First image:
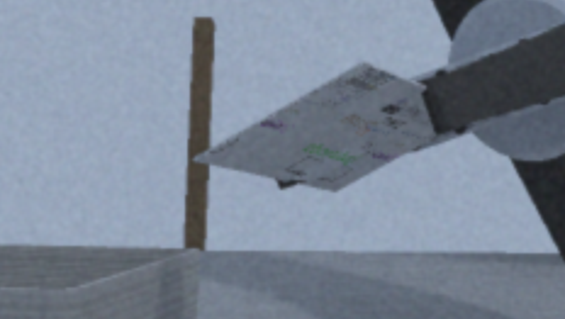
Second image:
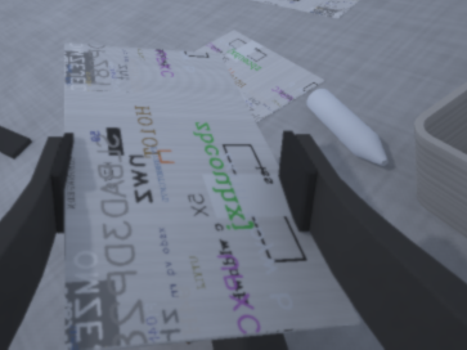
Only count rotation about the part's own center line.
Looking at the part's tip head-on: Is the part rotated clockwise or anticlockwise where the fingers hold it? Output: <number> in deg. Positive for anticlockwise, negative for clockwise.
12

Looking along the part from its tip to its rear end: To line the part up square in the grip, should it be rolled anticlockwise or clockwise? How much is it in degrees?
Clockwise, 12°

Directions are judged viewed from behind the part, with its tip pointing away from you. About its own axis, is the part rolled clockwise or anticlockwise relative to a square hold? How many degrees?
Clockwise, 12°

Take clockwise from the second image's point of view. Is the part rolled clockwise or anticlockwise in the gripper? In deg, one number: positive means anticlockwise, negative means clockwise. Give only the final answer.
-12
